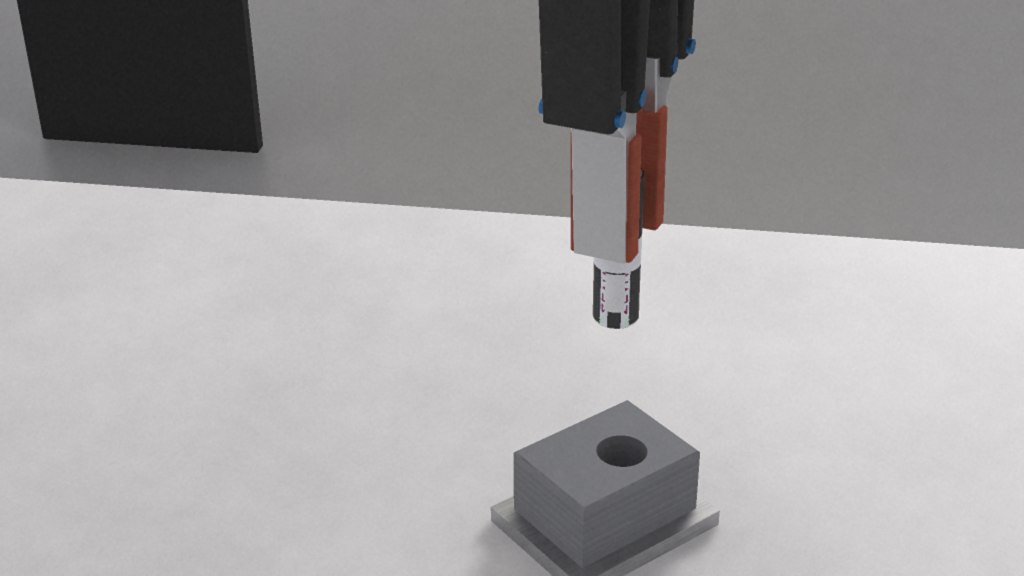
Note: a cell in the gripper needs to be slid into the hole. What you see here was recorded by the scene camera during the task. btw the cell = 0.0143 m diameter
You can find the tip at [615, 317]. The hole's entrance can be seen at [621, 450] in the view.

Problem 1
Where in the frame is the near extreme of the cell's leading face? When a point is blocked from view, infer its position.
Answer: [615, 329]
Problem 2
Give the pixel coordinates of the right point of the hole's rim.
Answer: [647, 452]
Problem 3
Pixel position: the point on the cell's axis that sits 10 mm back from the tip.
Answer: [616, 289]
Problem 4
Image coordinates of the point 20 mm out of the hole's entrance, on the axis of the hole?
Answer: [623, 400]
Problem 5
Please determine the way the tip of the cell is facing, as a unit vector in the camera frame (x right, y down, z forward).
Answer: [0.01, 0.85, 0.52]
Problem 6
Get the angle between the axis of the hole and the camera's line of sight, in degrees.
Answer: 52
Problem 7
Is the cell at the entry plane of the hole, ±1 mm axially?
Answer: no
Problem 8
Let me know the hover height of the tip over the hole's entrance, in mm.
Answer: 51
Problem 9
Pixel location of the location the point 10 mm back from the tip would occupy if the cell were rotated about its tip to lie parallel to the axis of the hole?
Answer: [616, 289]
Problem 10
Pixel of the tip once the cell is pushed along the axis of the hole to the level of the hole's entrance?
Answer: [611, 448]
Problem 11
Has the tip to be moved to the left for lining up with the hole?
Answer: no
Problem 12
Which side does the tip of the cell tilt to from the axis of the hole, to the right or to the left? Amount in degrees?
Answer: 0 degrees
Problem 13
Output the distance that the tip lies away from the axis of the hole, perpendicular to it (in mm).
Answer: 4
